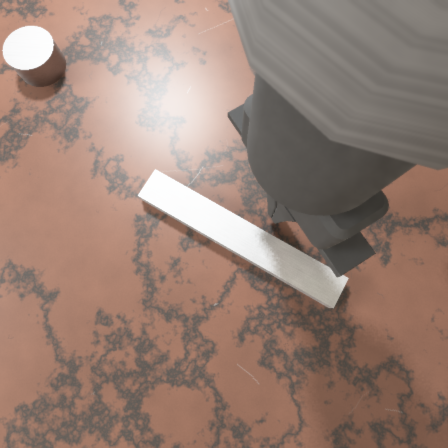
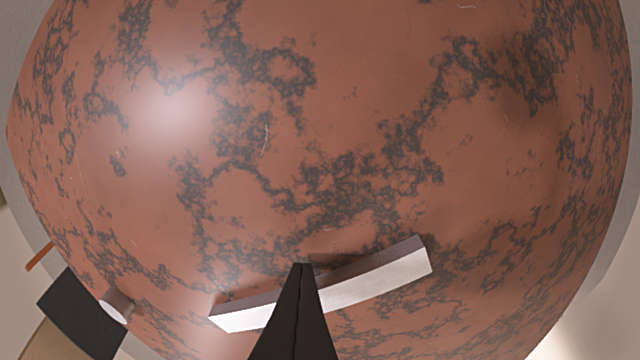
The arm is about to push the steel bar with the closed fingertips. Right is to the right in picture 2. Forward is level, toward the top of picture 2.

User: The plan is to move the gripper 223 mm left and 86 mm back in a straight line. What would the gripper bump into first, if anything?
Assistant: The solid steel cylinder
